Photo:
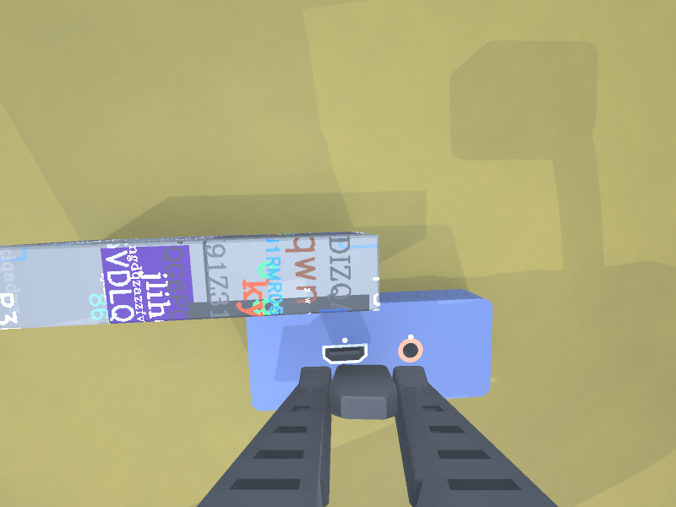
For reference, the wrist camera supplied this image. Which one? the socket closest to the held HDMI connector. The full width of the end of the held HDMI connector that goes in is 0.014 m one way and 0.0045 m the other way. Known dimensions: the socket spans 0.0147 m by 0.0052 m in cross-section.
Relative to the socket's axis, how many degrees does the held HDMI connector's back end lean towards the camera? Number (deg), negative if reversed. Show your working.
If it were straight, the held HDMI connector would be seen about 30° from end-on
It's seen about 12° from end-on
Its back end leans 30 - 12 = 18° towards the camera, so its tip points away from the camera
=> 18
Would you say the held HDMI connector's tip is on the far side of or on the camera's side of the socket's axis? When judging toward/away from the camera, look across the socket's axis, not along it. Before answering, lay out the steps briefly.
Tip at (361, 371), socket at (345, 354)
Gap along the axis ≈ 4.0 mm
Pushed straight in, it lands at (360, 365)
Its miss has a component of 14.9 px away from the camera
Scale that way ≈ 2.55 px/mm
Offset = 14.9 / 2.55 = 5.8 mm
=> far side
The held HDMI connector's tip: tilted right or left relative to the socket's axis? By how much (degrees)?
right, 4°
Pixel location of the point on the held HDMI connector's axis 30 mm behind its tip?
(363, 398)
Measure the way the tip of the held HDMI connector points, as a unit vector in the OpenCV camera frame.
[0.07, 0.19, 0.98]
